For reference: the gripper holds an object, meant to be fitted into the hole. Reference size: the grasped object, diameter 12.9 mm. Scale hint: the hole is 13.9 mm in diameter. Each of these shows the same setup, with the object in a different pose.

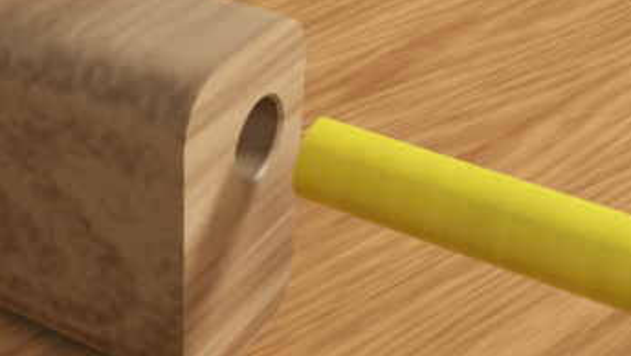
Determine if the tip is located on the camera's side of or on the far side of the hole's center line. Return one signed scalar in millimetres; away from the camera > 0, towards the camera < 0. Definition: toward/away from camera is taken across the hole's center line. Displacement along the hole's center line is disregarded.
0.0
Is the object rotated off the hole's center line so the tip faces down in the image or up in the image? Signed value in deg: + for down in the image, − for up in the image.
0

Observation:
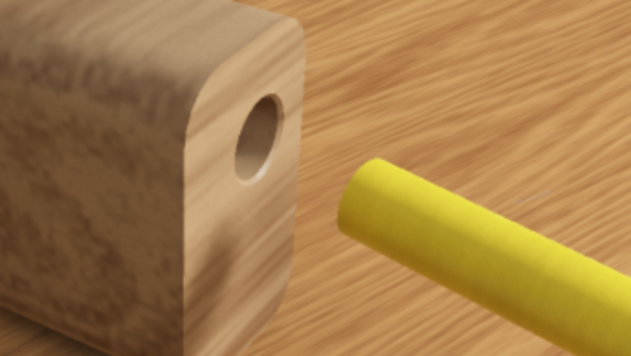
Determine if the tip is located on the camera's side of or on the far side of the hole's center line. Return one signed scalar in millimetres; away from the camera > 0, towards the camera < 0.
3.3
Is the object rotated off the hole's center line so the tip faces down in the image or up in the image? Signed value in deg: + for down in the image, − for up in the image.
-7

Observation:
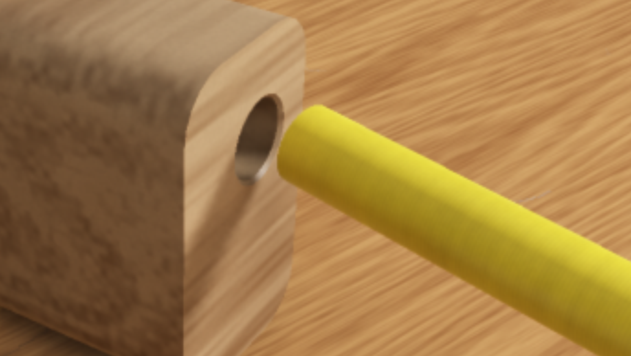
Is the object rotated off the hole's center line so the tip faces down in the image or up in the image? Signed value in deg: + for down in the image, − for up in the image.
-8

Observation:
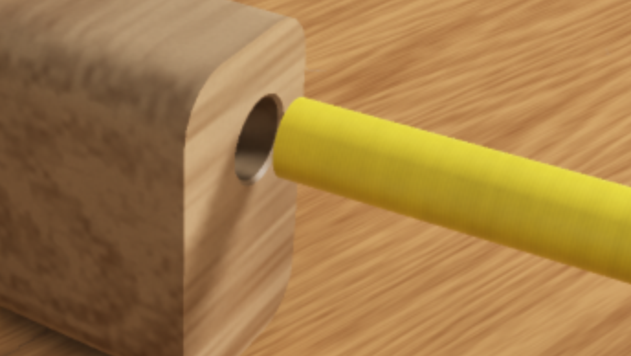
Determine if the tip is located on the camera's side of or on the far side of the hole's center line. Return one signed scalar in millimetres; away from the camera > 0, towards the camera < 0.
-1.4
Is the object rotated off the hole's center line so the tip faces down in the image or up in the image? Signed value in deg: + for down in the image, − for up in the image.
2

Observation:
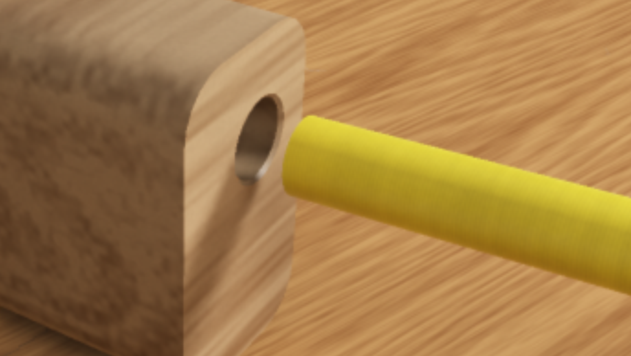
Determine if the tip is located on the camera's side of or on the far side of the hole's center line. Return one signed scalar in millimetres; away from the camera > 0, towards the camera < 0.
0.2
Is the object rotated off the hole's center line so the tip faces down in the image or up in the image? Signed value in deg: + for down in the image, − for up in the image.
3

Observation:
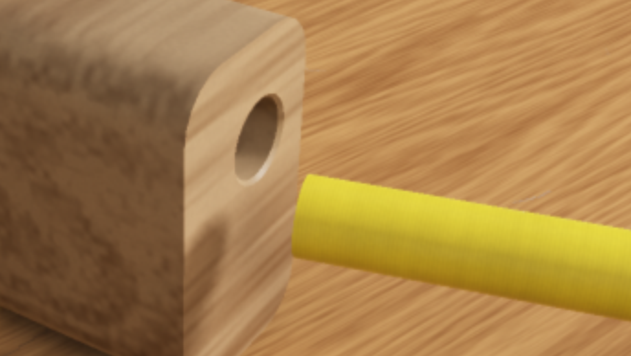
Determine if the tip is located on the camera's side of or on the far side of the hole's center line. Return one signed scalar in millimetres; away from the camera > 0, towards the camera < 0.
-3.2
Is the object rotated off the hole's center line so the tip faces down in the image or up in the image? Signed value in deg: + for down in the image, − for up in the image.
9

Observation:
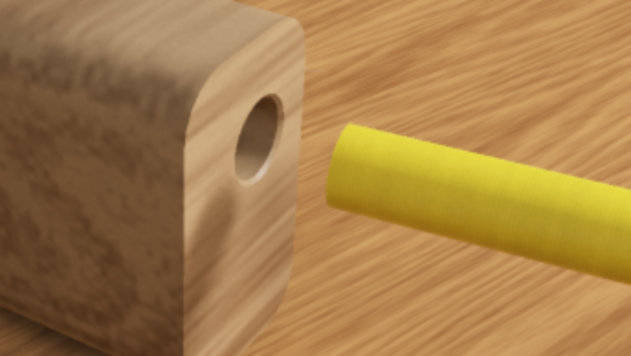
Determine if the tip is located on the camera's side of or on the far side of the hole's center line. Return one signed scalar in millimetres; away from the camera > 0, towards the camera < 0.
-2.9
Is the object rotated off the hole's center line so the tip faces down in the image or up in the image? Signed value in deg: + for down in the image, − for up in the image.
4

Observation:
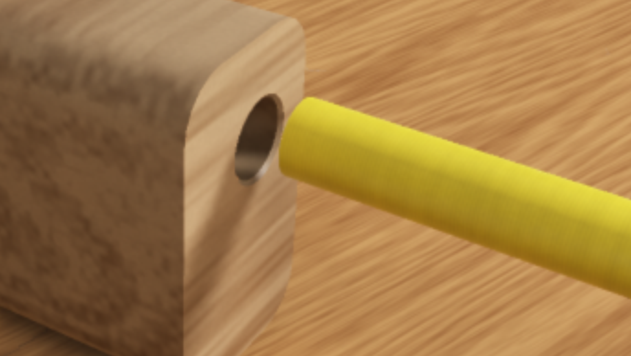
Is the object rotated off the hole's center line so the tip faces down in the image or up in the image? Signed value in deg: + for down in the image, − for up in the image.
0
